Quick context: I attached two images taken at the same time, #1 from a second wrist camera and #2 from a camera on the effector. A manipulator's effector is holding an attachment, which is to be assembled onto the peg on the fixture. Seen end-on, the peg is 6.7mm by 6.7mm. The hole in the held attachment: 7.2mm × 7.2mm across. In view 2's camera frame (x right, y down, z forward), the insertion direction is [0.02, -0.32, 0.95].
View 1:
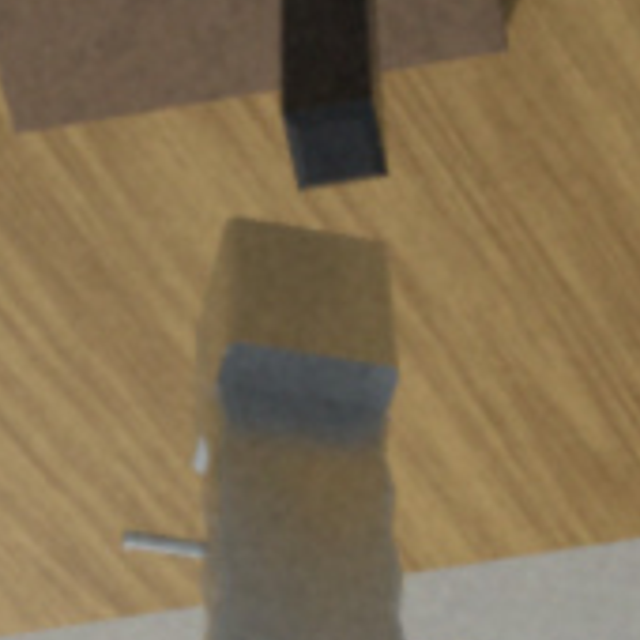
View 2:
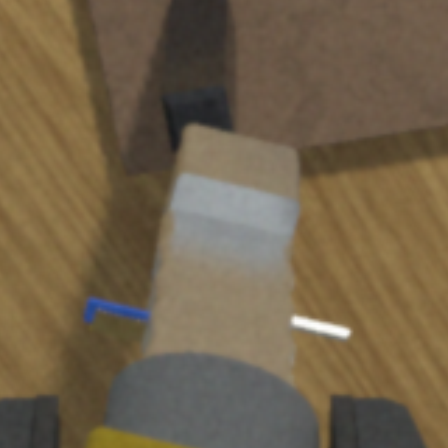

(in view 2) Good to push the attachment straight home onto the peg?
Not yet. Swing the attachment's rear end 4° away from the viewer, pivoting on its leading end. Roll it 24° anticlockwise, as seen from its rear end. Move the attachment 3.3 mm to the left and 0.8 mm away from the viewer. Then push it straight on.
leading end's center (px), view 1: (290, 290)
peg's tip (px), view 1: (335, 151)
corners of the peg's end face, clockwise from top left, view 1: (296, 129), (362, 117), (374, 174), (308, 185)
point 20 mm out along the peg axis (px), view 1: (341, 309)
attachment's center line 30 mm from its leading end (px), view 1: (302, 613)
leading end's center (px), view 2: (229, 188)
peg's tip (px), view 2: (198, 123)
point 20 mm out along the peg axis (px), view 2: (193, 209)
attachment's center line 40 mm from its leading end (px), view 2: (216, 385)
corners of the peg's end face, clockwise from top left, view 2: (170, 105), (217, 98), (225, 140), (179, 148)
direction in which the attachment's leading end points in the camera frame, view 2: [0.04, -0.25, 0.97]
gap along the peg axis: 16.8 mm
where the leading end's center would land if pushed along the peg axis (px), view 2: (230, 117)
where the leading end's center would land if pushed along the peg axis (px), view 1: (289, 160)
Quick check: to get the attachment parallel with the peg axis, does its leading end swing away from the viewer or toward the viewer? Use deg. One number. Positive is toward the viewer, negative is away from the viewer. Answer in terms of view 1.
-4
